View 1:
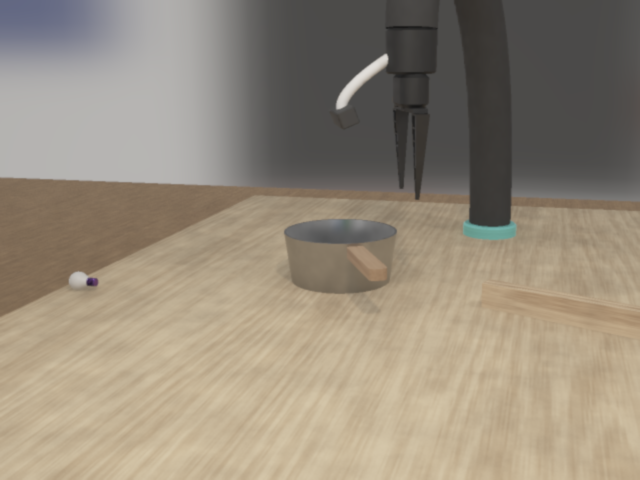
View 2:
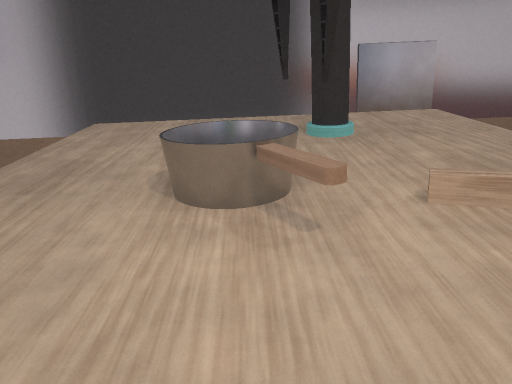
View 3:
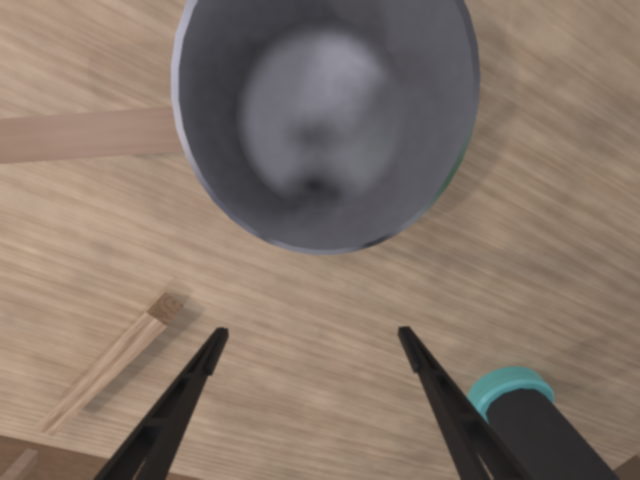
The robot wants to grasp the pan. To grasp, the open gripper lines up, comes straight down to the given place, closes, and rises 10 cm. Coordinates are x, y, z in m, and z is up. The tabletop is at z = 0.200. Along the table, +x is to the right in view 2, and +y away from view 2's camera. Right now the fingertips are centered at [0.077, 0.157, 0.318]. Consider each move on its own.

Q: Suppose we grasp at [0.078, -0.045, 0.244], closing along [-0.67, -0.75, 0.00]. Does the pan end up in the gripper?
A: No

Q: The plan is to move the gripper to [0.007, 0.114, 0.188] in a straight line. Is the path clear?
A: No.
